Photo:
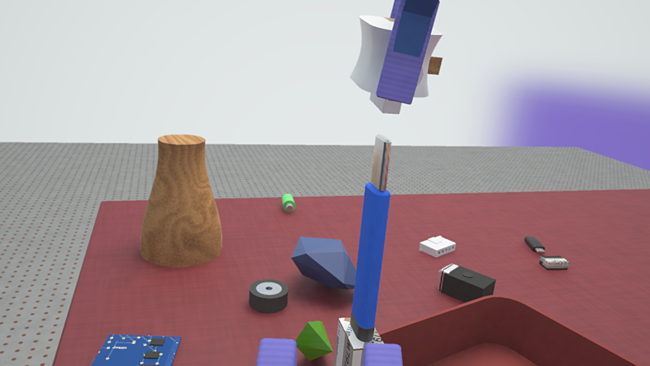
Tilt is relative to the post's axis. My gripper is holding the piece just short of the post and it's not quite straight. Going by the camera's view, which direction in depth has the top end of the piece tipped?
Toward the camera
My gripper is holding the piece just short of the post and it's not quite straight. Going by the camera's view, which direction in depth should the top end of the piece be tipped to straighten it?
Away from the camera
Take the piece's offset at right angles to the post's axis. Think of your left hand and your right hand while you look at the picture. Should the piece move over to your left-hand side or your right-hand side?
It should move over to the right-hand side.
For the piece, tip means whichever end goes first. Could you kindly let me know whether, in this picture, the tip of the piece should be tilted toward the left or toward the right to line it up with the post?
The tip should be tilted toward the right.
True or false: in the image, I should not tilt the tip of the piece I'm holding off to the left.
True
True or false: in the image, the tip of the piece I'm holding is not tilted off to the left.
False
